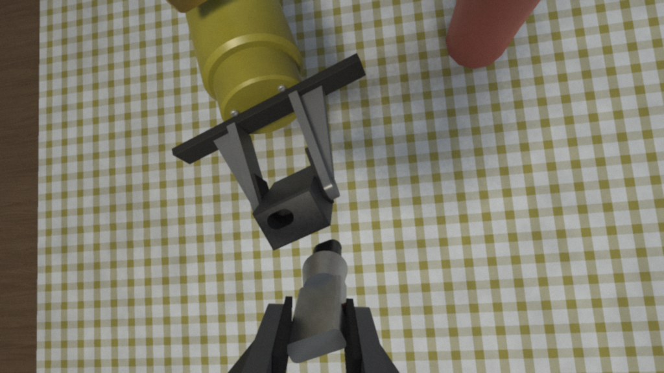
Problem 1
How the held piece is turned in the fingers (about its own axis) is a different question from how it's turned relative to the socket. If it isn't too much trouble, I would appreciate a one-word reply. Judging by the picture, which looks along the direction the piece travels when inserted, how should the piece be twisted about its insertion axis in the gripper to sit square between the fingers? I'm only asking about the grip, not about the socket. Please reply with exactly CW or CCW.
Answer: CW

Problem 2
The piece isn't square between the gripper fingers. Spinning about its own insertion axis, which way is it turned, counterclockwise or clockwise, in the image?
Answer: counterclockwise

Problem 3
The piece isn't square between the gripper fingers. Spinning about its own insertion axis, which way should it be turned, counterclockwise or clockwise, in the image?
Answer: clockwise

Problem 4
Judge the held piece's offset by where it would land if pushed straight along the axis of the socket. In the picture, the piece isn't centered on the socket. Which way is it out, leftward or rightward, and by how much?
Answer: Rightward, 25.9 mm

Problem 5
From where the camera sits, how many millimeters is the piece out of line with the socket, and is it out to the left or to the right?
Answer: 25.9 mm, to the right

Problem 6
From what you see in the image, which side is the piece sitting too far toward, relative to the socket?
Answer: The right
